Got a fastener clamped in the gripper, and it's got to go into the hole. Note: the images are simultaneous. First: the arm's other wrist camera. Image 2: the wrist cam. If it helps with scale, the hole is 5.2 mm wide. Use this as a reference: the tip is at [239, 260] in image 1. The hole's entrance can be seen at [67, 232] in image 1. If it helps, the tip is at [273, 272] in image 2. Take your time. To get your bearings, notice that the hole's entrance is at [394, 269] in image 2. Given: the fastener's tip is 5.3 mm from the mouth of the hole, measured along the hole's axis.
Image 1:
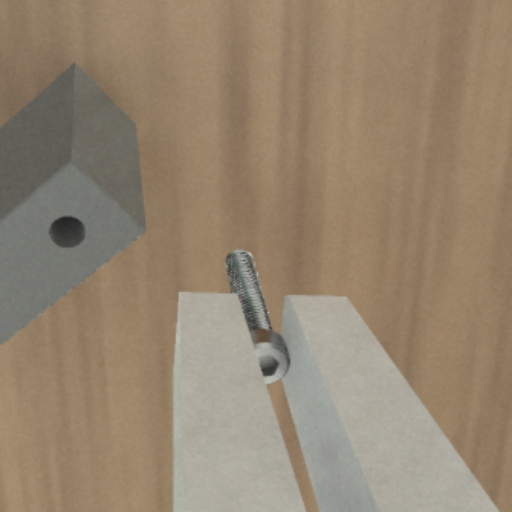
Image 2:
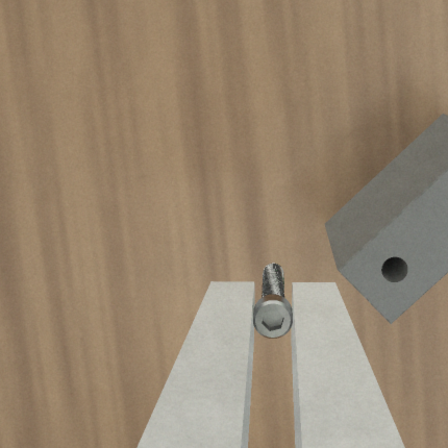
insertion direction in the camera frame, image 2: [-0.01, -0.14, 0.99]
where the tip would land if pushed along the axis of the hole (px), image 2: [273, 264]
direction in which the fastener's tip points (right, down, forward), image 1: [0.03, -0.51, 0.86]
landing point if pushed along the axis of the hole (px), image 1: [234, 241]
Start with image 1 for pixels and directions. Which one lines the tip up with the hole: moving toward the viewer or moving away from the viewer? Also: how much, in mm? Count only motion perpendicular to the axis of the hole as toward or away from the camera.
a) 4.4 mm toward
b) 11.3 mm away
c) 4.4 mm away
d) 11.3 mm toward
a
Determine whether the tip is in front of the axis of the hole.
no
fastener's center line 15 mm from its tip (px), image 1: [254, 323]
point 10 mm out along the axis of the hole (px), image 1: [66, 269]
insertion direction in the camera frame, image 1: [0.03, -0.51, 0.86]
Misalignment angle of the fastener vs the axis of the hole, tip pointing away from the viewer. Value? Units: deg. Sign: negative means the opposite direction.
0
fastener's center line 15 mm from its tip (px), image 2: [273, 300]
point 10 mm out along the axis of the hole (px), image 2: [403, 286]
